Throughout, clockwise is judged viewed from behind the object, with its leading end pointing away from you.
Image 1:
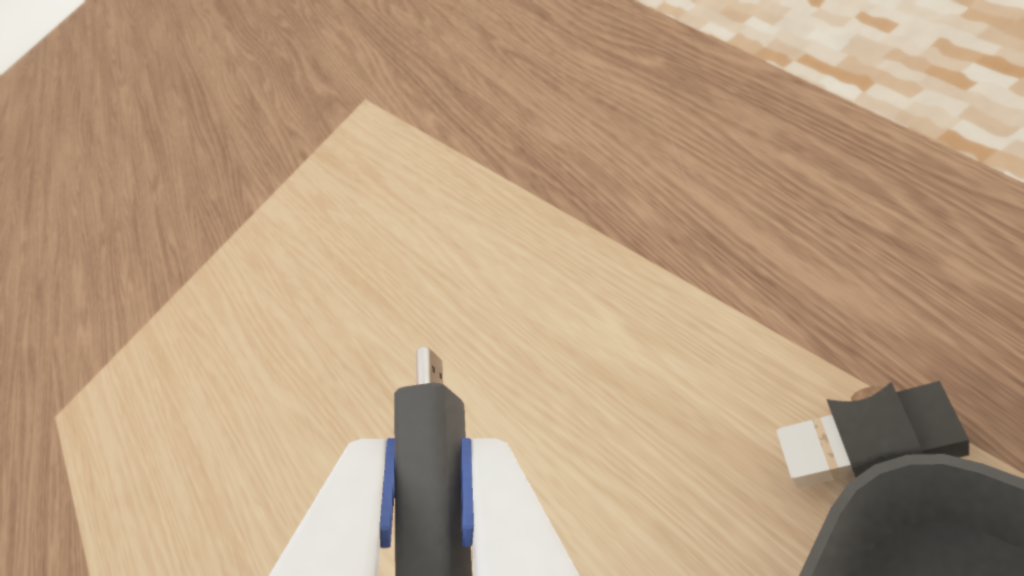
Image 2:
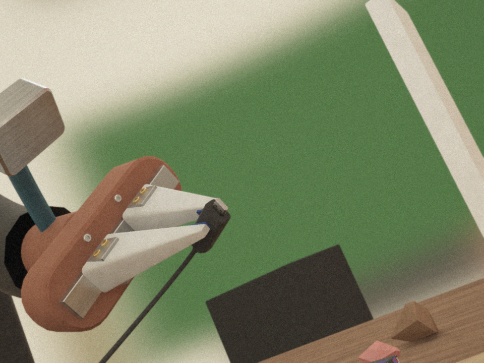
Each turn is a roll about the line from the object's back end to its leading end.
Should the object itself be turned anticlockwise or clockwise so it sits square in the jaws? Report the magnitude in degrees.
clockwise, 19 degrees
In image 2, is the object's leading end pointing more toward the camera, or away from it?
toward
